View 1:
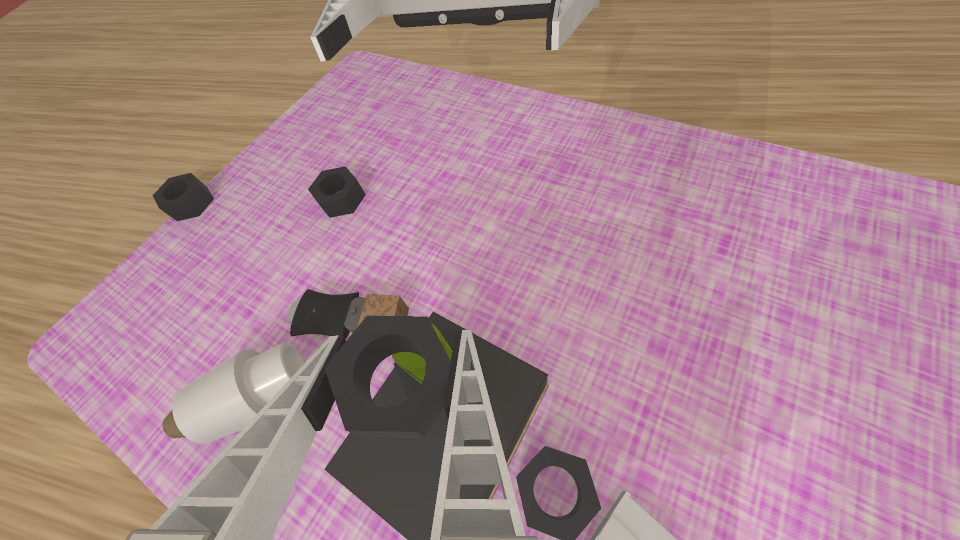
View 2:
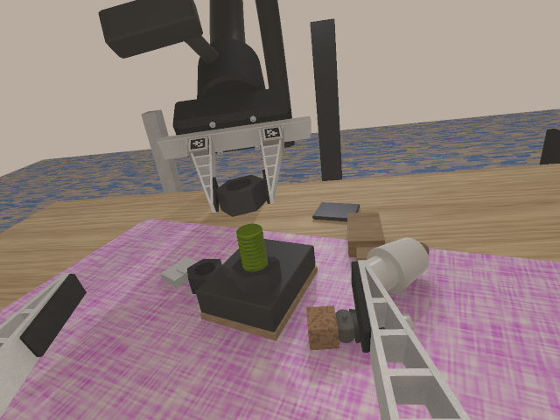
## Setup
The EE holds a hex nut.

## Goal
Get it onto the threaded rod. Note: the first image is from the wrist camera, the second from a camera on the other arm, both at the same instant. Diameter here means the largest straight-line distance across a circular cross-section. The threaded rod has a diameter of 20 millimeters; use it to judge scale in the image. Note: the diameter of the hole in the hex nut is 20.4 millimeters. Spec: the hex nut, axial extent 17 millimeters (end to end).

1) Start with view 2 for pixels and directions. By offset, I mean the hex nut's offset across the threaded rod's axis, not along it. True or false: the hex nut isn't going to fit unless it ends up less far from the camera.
True

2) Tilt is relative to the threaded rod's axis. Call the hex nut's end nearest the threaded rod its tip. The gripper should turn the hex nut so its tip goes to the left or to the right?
So the tip goes to the left.

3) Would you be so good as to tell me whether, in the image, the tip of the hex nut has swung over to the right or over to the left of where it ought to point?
It has swung 6.1° over to the right.
